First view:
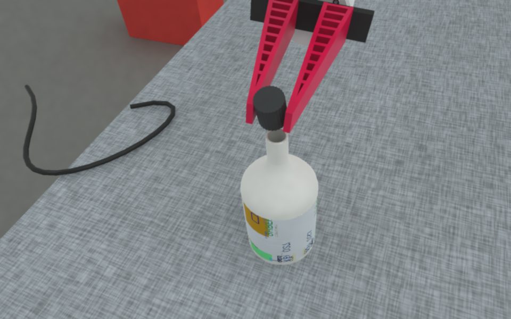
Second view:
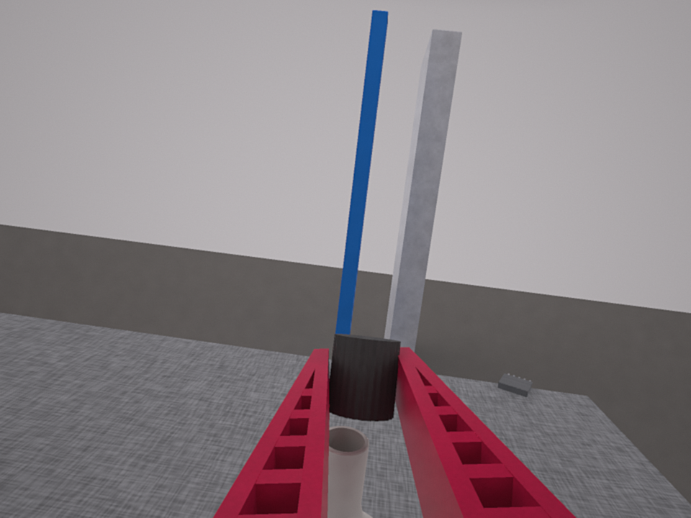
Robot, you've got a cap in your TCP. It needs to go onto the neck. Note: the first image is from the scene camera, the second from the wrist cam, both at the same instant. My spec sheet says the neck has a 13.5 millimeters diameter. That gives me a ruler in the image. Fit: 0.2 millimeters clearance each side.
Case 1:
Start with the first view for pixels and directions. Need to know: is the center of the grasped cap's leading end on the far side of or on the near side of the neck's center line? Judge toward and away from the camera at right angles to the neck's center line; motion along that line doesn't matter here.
far side
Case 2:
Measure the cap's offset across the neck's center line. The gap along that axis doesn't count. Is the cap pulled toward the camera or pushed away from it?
pushed
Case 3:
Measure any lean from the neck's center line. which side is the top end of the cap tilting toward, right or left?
left
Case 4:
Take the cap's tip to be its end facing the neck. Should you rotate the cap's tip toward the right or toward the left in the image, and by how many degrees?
Toward the left, 5°
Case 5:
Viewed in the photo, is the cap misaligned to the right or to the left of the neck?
Left
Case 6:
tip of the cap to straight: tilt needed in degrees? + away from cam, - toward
-17°
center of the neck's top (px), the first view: (276, 135)
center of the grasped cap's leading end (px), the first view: (273, 117)
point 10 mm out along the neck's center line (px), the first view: (276, 123)
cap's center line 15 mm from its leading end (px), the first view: (269, 103)
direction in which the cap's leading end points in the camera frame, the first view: [0.17, 0.43, 0.89]
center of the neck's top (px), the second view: (344, 439)
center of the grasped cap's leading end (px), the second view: (359, 412)
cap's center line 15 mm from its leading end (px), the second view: (365, 353)
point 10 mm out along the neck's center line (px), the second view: (348, 405)
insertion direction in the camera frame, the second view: [-0.11, 0.98, 0.18]
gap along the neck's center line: 10 mm
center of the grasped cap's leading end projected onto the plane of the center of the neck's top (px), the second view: (355, 448)
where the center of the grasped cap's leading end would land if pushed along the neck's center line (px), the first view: (273, 130)
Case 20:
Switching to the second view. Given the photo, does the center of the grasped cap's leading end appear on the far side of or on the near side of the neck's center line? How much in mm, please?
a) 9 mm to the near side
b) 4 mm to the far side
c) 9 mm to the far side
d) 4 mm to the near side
d
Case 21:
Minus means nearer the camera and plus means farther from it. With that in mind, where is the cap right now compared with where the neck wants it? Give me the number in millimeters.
-4 mm
